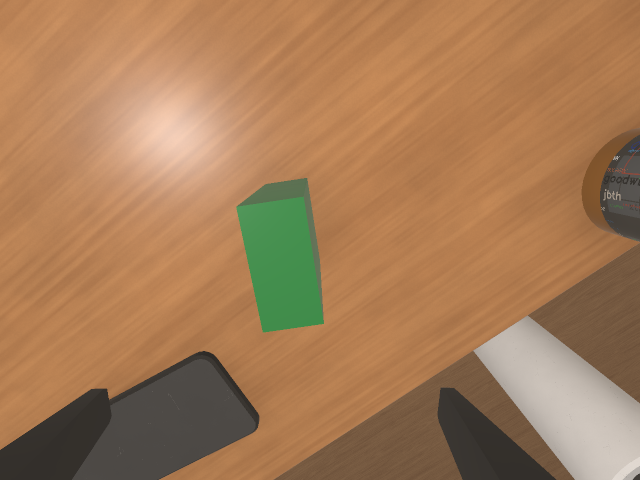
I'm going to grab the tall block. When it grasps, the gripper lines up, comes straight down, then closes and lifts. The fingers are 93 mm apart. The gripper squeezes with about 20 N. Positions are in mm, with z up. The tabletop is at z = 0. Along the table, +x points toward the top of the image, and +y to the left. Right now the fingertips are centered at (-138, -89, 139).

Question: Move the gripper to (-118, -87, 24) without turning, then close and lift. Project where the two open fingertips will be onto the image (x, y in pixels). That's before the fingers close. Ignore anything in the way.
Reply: (212, 233) and (370, 234)

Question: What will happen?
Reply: It's held firmly, and lifts cleanly.
